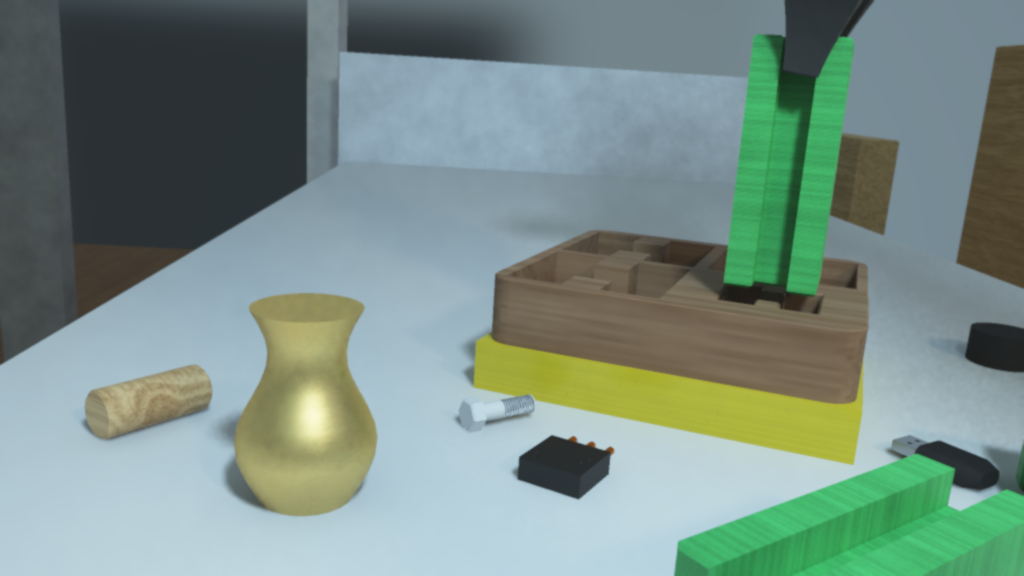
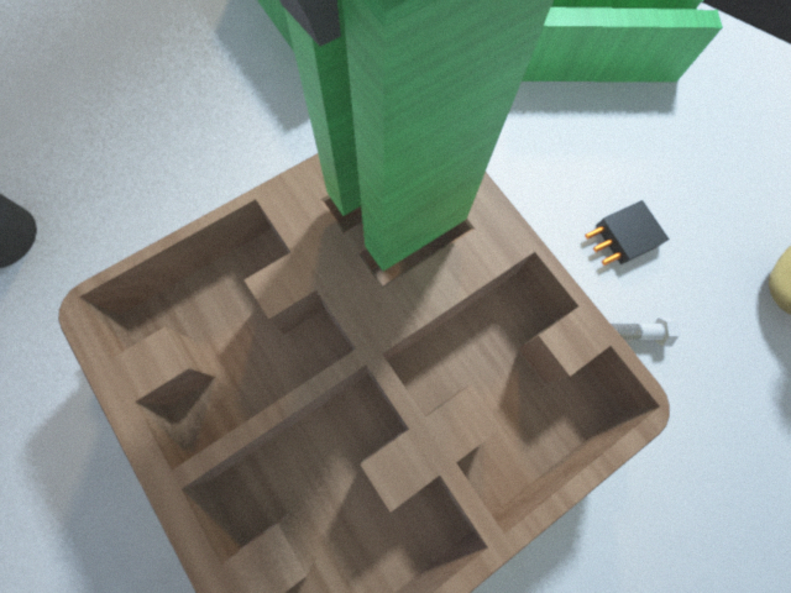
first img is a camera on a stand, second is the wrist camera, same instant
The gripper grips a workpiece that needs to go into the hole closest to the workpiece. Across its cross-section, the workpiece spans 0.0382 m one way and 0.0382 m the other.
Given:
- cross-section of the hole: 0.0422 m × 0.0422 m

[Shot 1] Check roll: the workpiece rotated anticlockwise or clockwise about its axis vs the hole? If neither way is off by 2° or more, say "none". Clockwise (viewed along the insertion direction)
none
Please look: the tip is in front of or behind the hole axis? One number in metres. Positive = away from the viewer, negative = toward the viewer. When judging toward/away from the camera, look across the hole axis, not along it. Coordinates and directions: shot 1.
0.0004
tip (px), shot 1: (772, 282)
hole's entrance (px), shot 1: (770, 296)
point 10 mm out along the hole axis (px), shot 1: (773, 274)
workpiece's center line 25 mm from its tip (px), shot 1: (780, 227)
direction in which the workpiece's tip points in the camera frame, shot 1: [-0.06, 0.97, 0.23]
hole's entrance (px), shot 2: (397, 214)
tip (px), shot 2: (396, 207)
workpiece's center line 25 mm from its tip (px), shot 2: (399, 170)
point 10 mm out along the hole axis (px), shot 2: (398, 201)
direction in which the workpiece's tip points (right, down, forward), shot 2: [-0.05, 0.28, 0.96]
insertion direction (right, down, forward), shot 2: [-0.05, 0.28, 0.96]
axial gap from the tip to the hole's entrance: 0.0061 m
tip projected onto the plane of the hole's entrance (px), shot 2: (396, 214)
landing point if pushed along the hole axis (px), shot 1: (771, 296)
